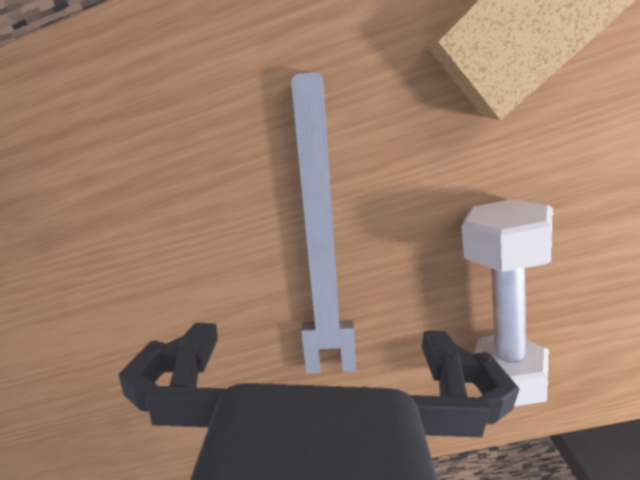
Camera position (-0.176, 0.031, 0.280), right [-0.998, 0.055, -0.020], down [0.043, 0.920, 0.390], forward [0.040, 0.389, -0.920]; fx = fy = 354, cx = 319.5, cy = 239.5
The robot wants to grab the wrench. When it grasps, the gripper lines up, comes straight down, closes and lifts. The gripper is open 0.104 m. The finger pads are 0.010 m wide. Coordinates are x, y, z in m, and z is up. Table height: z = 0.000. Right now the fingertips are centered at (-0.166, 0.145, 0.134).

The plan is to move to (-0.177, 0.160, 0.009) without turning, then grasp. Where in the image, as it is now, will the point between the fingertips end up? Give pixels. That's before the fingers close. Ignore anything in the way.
(336, 254)

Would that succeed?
Yes.
